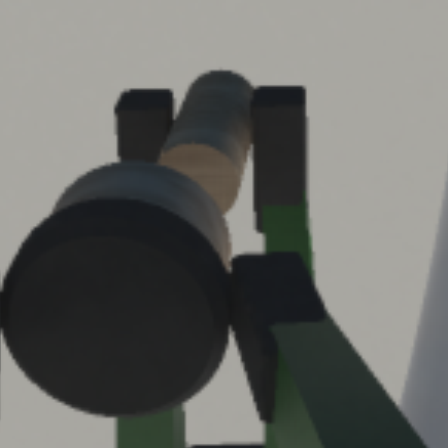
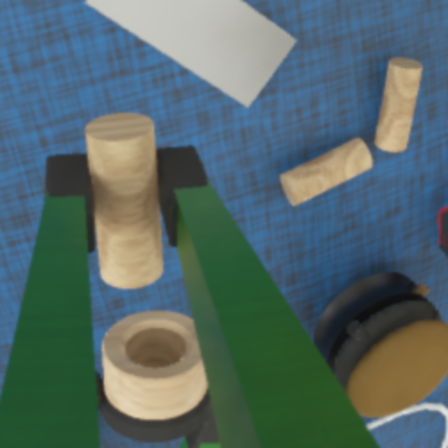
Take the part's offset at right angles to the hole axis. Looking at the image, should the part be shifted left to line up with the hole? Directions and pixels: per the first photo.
Yes
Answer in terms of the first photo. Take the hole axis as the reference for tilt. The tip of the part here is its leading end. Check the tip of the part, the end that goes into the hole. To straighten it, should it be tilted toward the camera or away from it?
Toward the camera
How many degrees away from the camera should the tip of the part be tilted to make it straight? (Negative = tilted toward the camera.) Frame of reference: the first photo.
-2°
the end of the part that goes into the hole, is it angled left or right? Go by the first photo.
left
